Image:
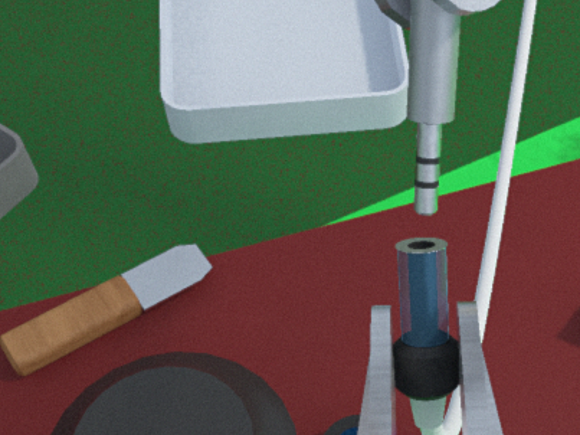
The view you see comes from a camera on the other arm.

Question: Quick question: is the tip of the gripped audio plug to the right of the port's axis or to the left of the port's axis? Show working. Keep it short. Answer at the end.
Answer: Tip at [425, 212], port at [421, 245]
Gap along the axis ≈ 4.7 mm
Pushed straight in, it lands at [426, 242]
Its miss has a component of 5.1 px right
Scale that way ≈ 6.69 px/mm
Offset = 5.1 / 6.69 = 0.8 mm
So: Right

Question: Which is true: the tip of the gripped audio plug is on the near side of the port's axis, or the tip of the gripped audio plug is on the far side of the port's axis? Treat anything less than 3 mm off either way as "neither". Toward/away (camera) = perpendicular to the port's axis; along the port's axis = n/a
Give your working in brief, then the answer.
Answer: Tip at [425, 212], port at [421, 245]
Gap along the axis ≈ 4.7 mm
Pushed straight in, it lands at [426, 242]
Its miss has a component of 2.1 px to the far side
Scale that way ≈ 1.98 px/mm
Offset = 2.1 / 1.98 = 1.1 mm
So: neither

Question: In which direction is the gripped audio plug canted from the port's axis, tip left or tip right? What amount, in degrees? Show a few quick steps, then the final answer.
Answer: Tip at [425, 212]
20 mm back along its center line: [432, 73]
If it were straight, that would be at [419, 72]
The difference has a component of 12.7 px right
At about 7.24 px/mm, that's 12.7 / 7.24 = 1.8 mm
Its back end leans asin(1.8 / 20) = 5° that way, so its tip points left
So: Left, 5 degrees

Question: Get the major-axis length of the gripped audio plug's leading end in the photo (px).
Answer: 16 px

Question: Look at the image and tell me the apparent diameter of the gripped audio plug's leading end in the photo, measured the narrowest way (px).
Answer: 6 px

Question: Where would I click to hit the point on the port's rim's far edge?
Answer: [421, 241]

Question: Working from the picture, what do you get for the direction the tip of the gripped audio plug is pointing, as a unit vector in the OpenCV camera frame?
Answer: [-0.04, 0.88, 0.48]

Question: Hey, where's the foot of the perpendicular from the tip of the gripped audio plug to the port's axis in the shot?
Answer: [420, 214]

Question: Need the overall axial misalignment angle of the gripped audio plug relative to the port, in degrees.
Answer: 7 degrees
